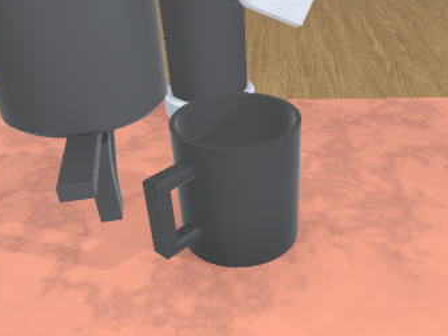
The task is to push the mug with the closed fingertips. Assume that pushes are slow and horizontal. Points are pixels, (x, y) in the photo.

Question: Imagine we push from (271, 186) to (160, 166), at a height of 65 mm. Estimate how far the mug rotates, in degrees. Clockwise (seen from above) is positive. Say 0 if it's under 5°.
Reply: 38
